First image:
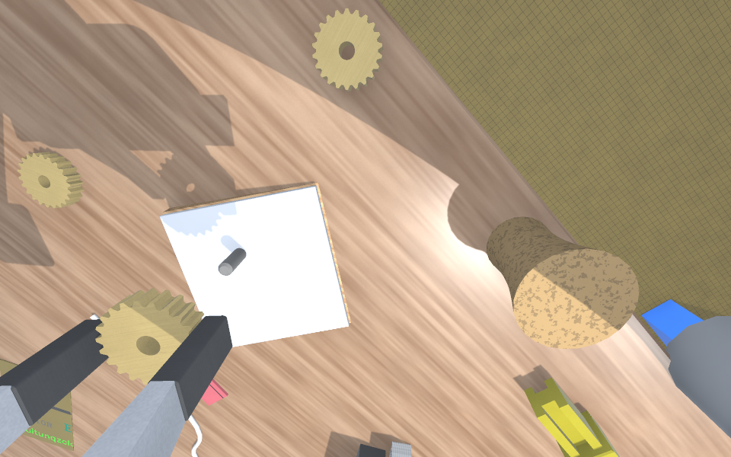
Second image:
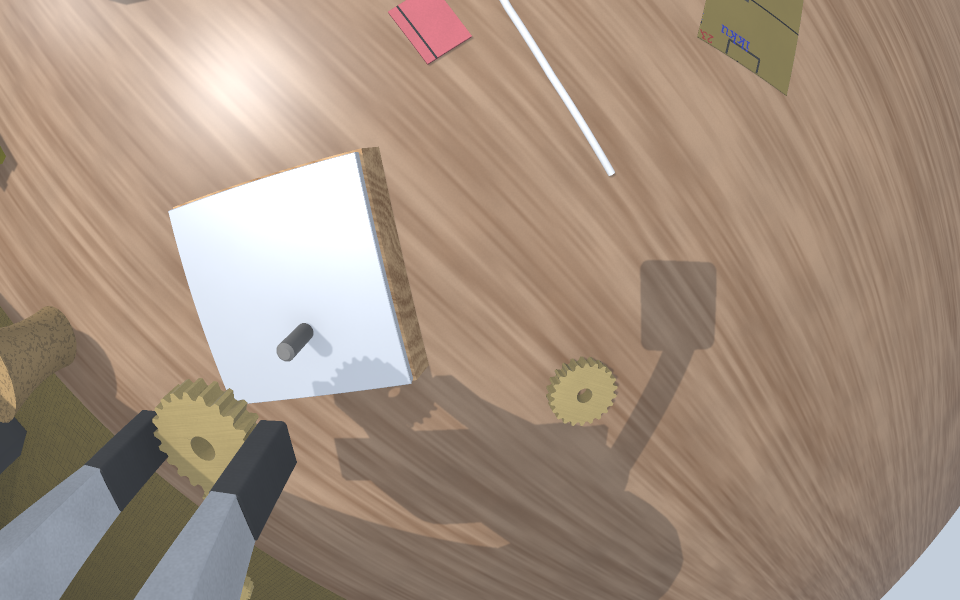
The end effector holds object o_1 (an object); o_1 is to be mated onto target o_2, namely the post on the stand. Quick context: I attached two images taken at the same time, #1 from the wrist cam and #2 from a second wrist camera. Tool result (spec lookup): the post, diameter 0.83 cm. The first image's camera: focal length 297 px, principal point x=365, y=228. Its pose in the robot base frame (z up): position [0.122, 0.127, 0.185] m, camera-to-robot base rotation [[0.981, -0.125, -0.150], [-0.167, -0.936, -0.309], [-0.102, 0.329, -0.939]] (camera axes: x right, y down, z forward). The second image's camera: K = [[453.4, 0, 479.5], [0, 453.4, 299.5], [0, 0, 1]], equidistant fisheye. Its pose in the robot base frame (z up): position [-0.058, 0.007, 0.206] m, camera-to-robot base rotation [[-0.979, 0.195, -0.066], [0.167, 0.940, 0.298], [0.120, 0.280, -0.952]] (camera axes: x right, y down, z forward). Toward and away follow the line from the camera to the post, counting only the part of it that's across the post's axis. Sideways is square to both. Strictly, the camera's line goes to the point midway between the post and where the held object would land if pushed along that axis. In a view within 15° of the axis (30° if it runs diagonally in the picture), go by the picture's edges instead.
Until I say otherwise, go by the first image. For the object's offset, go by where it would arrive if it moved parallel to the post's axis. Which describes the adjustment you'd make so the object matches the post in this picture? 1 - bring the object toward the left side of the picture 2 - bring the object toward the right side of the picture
2
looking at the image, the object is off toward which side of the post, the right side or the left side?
the left side
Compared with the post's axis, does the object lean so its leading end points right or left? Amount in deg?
1° right
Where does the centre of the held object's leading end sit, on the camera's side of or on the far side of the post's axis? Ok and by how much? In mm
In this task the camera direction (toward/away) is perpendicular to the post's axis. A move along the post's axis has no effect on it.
0.7 mm to the camera's side
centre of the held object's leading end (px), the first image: x=163, y=330
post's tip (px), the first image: x=224, y=270
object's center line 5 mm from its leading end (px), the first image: x=155, y=338
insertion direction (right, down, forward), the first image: [-0.03, -0.31, 0.95]
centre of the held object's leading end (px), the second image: x=216, y=432
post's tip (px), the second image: x=283, y=353
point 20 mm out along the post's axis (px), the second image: x=263, y=376
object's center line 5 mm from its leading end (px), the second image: x=208, y=441
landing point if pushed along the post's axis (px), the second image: x=284, y=356
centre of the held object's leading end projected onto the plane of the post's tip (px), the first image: x=223, y=268
